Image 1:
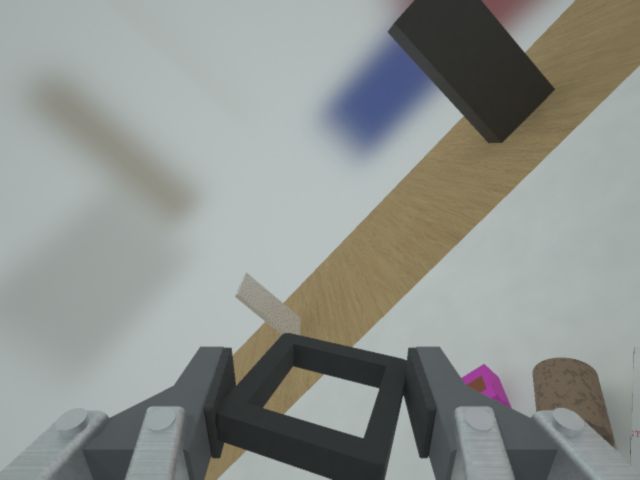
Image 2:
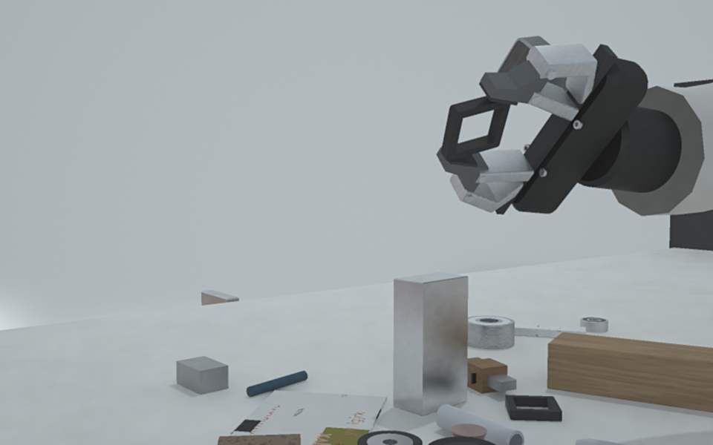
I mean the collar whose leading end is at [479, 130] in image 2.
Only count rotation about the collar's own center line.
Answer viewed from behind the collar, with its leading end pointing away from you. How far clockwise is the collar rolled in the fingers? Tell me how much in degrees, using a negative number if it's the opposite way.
19

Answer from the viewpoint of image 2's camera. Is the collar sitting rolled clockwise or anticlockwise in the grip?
Anticlockwise

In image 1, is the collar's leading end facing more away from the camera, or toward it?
Away
